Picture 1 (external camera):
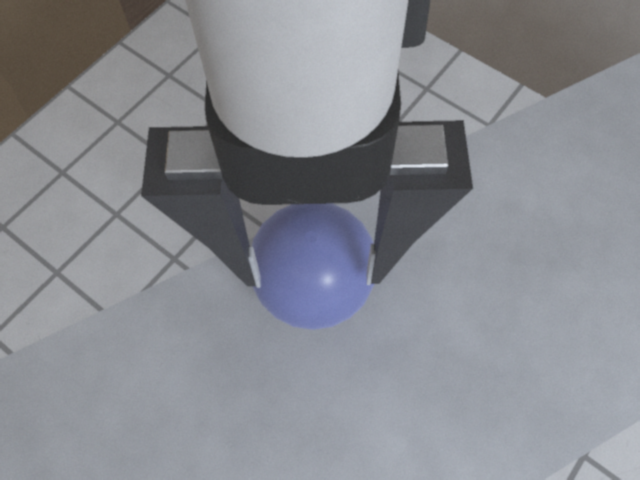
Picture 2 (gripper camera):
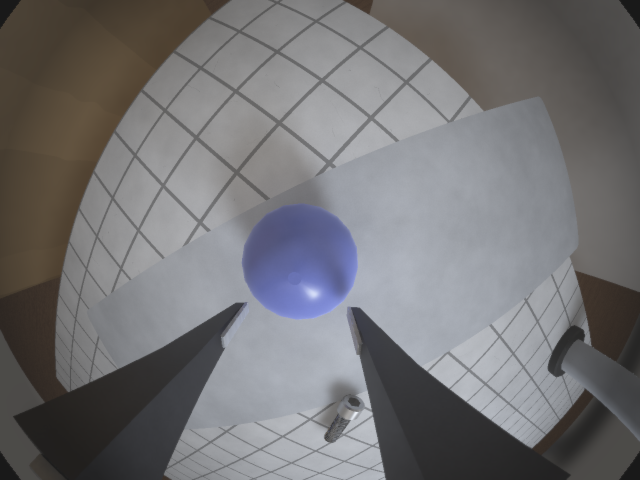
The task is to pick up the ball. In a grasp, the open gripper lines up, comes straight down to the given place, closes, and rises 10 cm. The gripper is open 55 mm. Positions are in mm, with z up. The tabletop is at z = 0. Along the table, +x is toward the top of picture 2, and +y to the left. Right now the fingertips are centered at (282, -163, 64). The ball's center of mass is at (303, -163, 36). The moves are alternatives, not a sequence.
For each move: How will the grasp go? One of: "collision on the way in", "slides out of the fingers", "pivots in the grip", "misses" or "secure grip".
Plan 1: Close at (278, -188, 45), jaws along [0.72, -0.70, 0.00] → slides out of the fingers
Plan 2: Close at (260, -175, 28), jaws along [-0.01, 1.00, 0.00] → misses
